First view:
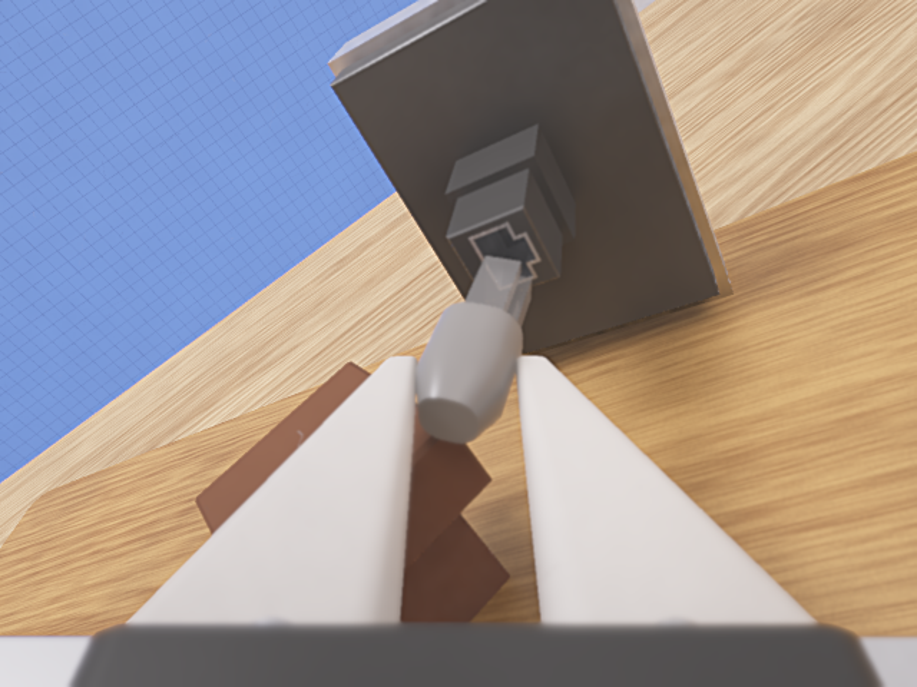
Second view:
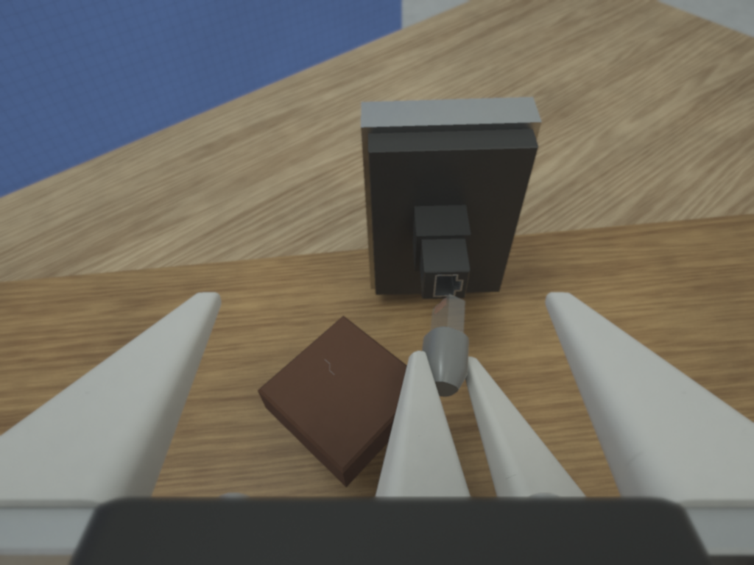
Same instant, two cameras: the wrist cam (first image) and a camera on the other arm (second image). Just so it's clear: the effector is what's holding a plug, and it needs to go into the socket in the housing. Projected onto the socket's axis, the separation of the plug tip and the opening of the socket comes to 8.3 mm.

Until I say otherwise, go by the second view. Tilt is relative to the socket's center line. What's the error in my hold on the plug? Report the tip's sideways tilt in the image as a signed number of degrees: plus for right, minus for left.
9°

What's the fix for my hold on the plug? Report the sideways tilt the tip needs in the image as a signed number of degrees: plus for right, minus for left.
-9°

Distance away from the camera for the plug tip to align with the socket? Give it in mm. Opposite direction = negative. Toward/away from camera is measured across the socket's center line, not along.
-0.6

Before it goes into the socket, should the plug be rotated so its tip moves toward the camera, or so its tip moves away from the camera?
It should be rotated so its tip moves toward the camera.

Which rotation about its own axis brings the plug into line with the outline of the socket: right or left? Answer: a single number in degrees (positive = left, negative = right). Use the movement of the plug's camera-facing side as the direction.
28

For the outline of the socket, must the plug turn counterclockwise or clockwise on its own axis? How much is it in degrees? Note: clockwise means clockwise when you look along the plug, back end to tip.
counterclockwise, 28°
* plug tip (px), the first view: [502, 283]
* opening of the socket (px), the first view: [503, 257]
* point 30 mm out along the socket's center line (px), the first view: [486, 358]
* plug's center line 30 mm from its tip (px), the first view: [456, 398]
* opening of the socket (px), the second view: [445, 285]
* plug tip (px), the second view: [448, 304]
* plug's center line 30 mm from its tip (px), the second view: [443, 376]
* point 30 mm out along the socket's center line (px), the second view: [453, 355]
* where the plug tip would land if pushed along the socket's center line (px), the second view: [446, 286]
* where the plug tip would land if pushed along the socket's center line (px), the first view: [506, 259]

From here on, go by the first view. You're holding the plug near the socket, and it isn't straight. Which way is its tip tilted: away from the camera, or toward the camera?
toward

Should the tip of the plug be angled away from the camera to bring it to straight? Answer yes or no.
yes
